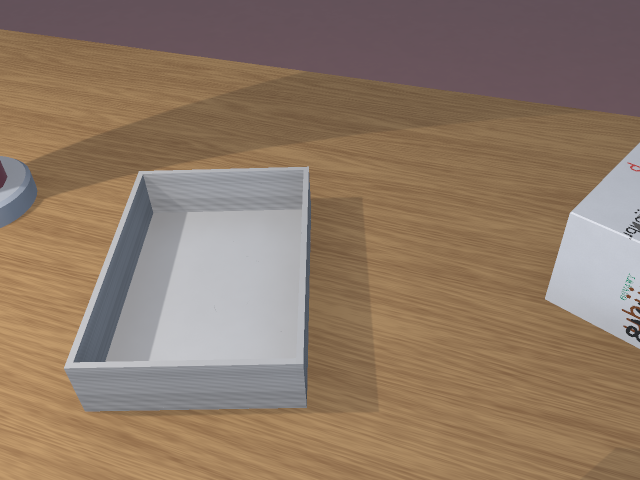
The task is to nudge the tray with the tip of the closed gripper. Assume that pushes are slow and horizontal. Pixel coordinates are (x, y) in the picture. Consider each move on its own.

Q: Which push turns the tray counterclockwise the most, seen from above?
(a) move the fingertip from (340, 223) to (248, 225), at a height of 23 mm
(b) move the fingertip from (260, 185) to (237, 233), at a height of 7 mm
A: (a)

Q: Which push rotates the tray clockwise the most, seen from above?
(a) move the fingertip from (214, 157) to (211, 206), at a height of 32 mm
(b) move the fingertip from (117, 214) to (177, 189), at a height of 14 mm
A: (b)

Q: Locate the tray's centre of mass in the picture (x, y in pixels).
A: (213, 281)
